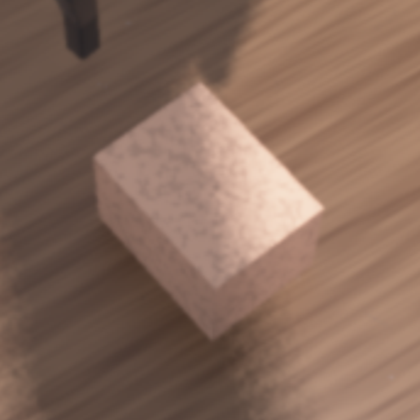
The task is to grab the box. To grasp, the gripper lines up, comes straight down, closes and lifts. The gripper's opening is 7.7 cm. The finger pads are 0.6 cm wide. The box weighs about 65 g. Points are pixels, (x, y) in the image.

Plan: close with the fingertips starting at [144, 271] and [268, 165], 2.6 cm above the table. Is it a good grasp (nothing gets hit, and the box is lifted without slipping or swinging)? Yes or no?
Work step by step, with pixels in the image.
Way in: clear.
The fingers overlap it by 2.7 cm from their tips.
Width at the pads: 5.9 cm
Once gripped, the pads press on it about 5° from head-on.
Weight: about 65 g
Center of mass: [206, 212], 0.2 cm horizontally from the middle of where it's gripped
The pads can hold that.
Answer: Yes
